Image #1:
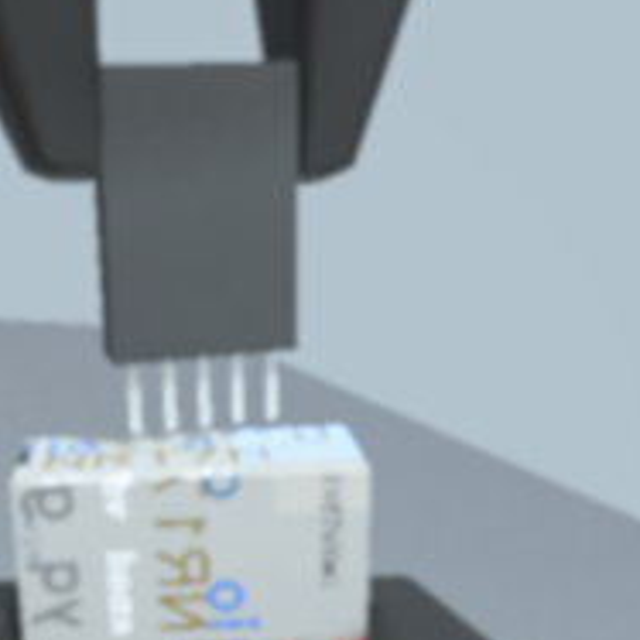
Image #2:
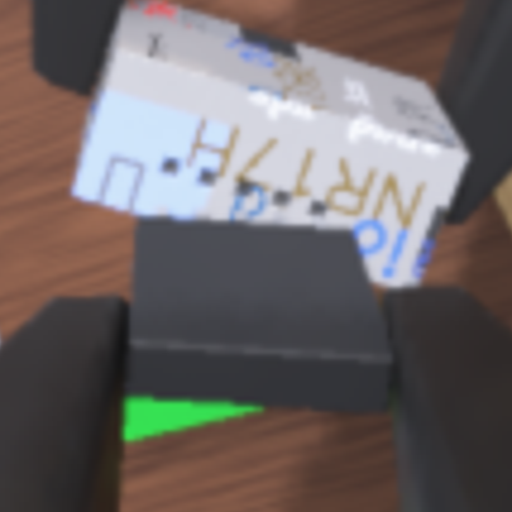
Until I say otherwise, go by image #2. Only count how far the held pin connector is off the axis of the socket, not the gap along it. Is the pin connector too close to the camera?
No.
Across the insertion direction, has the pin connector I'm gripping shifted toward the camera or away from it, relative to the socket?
It has shifted away from the camera.
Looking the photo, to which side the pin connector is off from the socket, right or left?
Left
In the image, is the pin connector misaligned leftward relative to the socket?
Yes
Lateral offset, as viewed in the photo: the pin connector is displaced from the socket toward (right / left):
Left
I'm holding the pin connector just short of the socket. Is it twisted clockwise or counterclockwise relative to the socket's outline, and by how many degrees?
Counterclockwise, 12.8 degrees.
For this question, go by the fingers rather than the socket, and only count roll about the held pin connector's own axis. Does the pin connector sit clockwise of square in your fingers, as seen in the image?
Yes
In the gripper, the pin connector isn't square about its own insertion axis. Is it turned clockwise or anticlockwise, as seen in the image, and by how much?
clockwise, 7.3°
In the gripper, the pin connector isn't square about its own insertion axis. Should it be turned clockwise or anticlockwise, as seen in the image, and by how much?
anticlockwise, 7.3°
